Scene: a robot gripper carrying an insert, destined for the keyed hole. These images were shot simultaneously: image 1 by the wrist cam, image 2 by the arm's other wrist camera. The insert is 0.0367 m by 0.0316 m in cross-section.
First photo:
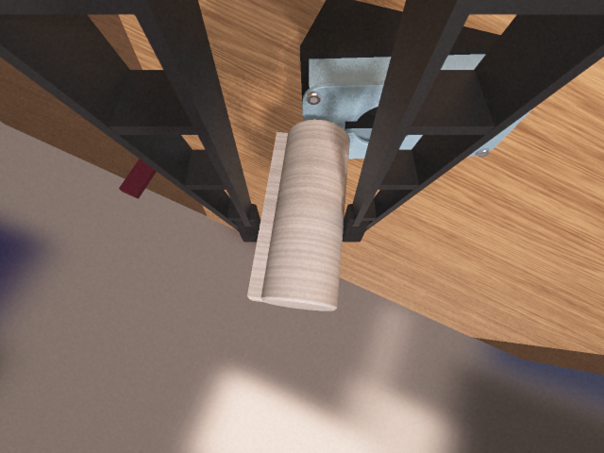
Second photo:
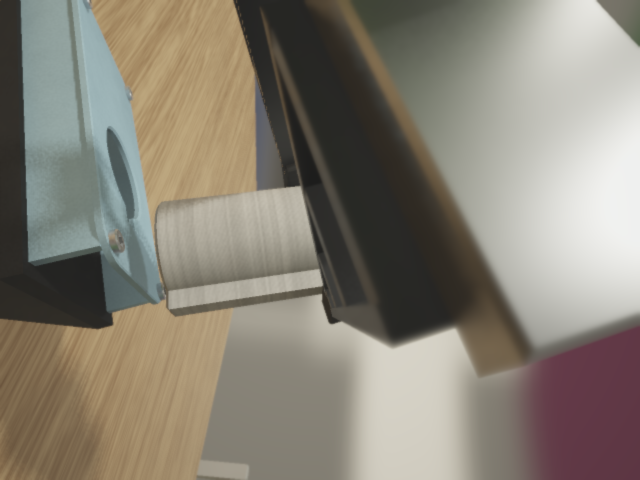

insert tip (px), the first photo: x=318, y=139
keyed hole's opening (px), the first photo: x=385, y=127
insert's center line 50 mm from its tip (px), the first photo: x=307, y=232
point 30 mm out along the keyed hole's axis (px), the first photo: x=391, y=177
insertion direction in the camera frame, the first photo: [0.00, -0.94, 0.35]
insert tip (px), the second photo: x=167, y=250
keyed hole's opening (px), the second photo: x=125, y=174
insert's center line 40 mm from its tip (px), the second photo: x=290, y=234
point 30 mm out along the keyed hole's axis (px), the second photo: x=208, y=158
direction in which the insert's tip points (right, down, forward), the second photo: [-0.98, 0.13, -0.15]
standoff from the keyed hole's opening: 0.0103 m
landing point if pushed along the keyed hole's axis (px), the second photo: x=133, y=258
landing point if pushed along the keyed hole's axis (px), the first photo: x=318, y=122
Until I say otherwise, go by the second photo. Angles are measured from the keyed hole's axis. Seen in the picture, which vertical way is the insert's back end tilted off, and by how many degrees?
Down, 6°
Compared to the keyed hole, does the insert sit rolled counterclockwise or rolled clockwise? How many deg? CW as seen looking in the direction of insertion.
clockwise, 2°
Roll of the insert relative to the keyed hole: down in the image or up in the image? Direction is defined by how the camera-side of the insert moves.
up
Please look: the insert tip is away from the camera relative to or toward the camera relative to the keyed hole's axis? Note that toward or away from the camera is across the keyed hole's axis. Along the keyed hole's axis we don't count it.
toward
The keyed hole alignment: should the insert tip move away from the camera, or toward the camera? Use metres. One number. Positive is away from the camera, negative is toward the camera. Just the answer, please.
0.0229
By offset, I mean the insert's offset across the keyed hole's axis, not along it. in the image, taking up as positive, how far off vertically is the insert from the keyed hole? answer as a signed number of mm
-28.0 mm
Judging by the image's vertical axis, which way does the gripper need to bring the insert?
Up
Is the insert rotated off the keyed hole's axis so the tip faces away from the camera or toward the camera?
away
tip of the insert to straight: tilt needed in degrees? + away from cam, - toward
-4°
